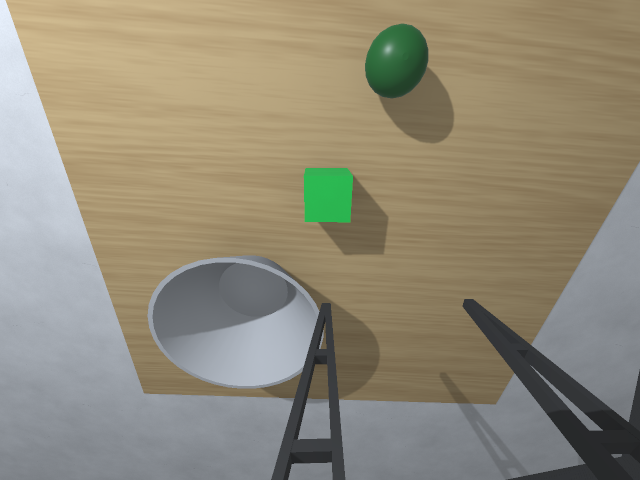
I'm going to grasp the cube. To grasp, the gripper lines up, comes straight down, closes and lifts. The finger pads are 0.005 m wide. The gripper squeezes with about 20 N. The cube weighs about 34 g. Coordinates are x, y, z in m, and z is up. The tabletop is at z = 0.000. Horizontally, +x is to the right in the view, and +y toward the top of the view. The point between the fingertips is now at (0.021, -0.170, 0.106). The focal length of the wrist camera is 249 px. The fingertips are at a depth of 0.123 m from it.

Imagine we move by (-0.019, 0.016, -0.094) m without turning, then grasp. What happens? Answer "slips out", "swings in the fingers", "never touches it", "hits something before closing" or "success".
slips out

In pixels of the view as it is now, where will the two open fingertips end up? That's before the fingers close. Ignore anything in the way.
(300, 213) and (382, 211)

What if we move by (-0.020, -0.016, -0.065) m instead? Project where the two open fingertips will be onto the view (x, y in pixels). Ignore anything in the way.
(299, 266) and (386, 264)

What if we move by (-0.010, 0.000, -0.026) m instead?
(310, 277) and (422, 274)
